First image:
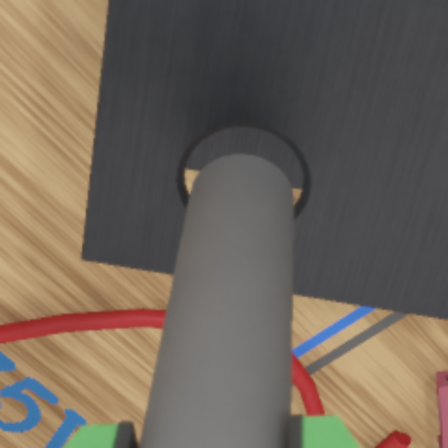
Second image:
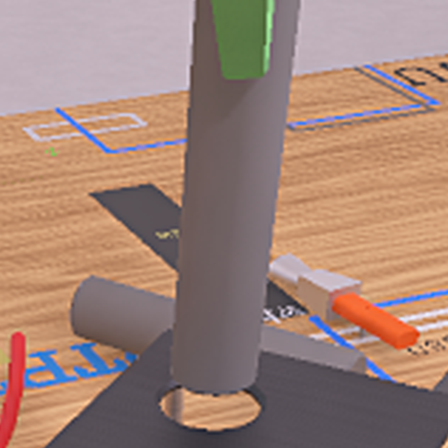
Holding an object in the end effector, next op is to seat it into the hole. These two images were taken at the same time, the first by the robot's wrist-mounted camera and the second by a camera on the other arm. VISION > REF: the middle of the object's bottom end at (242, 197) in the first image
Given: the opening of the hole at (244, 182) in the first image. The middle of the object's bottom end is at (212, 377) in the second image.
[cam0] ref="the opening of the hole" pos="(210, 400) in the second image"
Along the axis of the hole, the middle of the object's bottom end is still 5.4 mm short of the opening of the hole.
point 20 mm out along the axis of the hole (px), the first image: (237, 240)
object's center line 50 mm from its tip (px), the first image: (223, 380)
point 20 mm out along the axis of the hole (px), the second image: (218, 312)
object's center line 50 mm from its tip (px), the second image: (235, 130)
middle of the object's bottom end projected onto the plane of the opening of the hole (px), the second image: (210, 400)
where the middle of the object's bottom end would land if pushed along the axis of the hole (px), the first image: (244, 182)

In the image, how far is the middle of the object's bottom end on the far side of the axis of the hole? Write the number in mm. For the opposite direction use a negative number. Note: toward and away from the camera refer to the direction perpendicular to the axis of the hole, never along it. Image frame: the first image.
0
